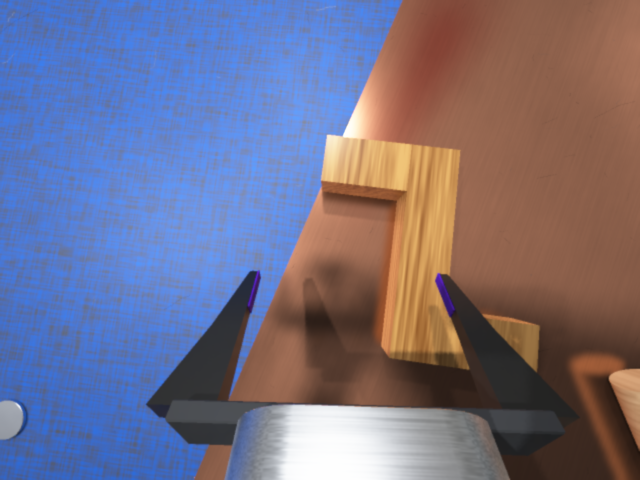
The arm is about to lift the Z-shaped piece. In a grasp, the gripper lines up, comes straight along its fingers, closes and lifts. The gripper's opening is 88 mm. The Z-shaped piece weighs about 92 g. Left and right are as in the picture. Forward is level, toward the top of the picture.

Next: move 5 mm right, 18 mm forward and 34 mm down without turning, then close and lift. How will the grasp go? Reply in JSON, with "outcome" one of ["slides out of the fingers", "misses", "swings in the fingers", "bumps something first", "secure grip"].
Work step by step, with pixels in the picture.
Open fingertips: [282, 244] and [422, 246]
Their height above the table: 10 mm
Way in: a finger hits the Z-shaped piece at [431, 273].
Answer: {"outcome": "bumps something first"}

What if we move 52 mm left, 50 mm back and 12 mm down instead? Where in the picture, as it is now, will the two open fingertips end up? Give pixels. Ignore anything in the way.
[167, 366] and [331, 370]

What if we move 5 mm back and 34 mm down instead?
[273, 281] and [414, 283]

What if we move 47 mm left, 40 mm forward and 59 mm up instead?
[64, 149] and [348, 150]

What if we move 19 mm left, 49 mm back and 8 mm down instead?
[225, 369] and [396, 374]

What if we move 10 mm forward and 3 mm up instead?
[258, 253] and [436, 256]
